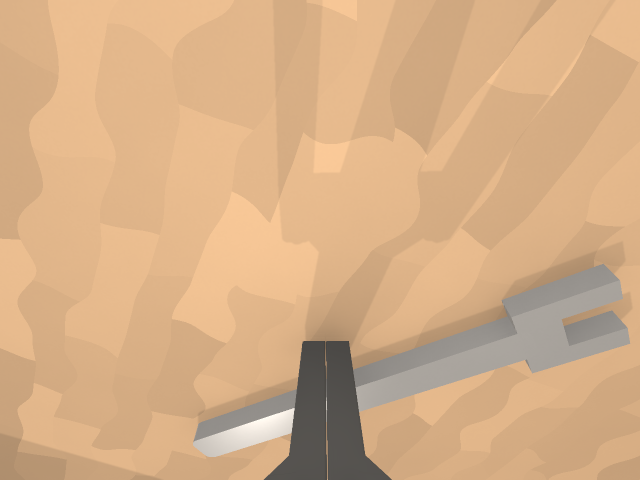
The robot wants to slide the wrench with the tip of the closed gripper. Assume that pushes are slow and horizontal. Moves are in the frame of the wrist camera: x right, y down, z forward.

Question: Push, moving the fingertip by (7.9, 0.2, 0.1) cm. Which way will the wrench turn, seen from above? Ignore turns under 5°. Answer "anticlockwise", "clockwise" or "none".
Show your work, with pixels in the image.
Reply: The push goes from (325, 353) to (545, 359).
In the image, it goes mostly right.
The center of mass is at (398, 376).
The push's line passes above the center of mass.
Pushing right, above the center of mass, turns it clockwise.
Answer: clockwise
